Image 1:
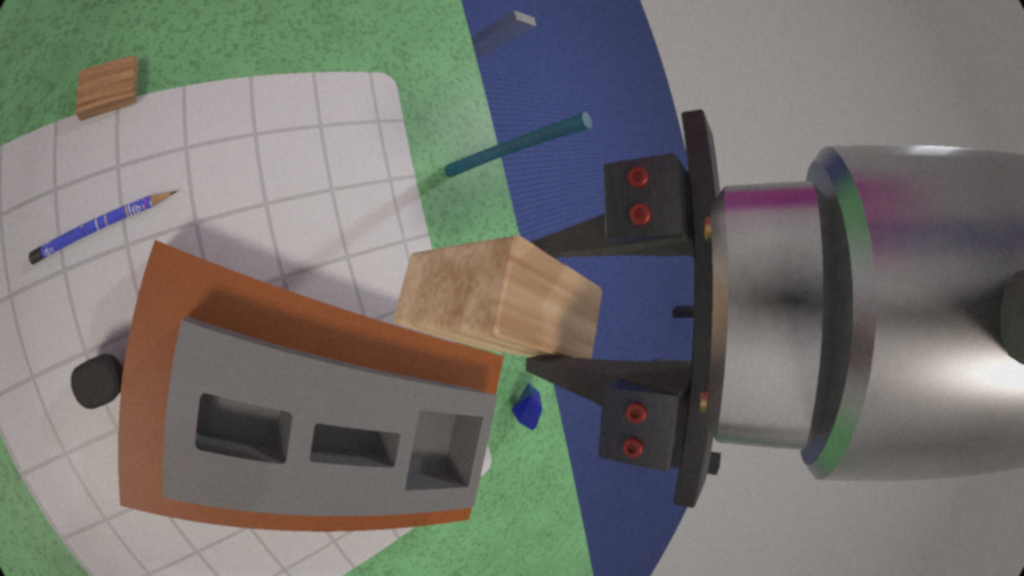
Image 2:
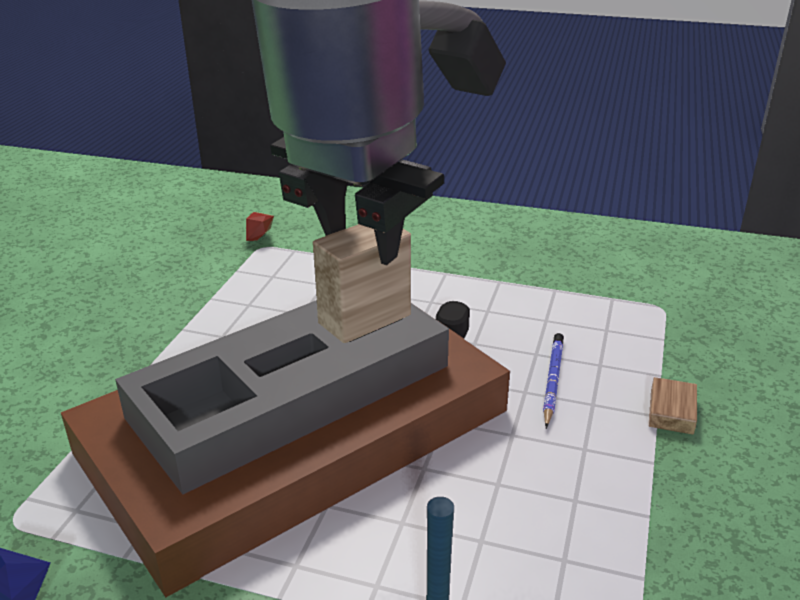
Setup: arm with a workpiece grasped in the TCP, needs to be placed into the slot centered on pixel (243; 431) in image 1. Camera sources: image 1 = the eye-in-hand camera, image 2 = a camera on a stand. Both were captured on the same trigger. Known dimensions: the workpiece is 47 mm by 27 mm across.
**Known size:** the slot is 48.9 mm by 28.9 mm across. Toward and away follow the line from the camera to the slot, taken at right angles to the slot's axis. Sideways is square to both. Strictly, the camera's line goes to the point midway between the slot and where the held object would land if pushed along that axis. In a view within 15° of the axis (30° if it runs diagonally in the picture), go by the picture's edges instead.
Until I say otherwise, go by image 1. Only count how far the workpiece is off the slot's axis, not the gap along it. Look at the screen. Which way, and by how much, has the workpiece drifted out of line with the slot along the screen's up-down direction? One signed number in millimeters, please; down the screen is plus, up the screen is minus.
-95.9 mm

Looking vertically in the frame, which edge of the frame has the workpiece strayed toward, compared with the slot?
The top edge

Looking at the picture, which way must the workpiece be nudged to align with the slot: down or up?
Down

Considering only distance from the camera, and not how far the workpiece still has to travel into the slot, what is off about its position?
It is too far from the camera

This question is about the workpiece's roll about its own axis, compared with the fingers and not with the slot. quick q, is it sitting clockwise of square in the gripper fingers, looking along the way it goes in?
yes

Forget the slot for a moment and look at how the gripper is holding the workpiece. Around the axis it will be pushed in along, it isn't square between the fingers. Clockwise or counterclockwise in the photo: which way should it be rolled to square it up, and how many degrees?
counterclockwise, 17 degrees
